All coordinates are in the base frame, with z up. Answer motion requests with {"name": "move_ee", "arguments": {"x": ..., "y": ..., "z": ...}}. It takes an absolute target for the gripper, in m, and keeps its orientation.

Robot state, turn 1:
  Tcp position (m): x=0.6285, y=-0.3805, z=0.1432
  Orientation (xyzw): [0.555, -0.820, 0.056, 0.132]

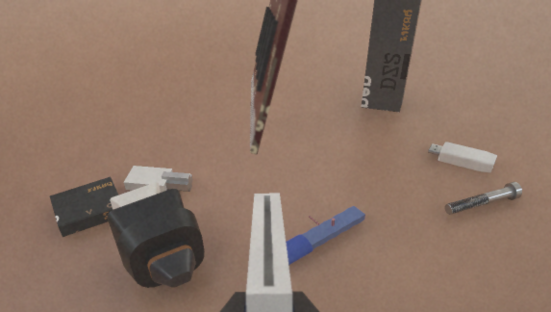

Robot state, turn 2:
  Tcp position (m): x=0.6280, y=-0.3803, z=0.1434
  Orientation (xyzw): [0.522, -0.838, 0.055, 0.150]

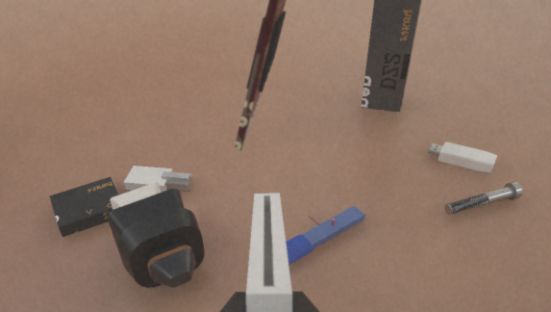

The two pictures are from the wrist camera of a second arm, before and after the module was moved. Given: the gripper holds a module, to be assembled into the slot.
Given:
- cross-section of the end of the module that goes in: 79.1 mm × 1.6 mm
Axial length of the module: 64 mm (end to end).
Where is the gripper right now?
x=0.6280, y=-0.3803, z=0.1434
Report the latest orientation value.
[0.522, -0.838, 0.055, 0.150]
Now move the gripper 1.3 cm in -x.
{"name": "move_ee", "arguments": {"x": 0.6150, "y": -0.3803, "z": 0.1434}}
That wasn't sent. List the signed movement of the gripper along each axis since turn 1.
x=-0.0005, y=0.0002, z=0.0002
